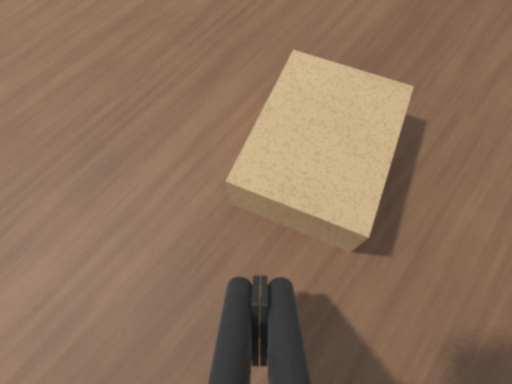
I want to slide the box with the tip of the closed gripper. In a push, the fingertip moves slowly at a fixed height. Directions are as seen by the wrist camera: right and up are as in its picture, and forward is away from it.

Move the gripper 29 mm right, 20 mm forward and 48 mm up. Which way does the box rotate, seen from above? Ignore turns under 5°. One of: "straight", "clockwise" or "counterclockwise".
counterclockwise
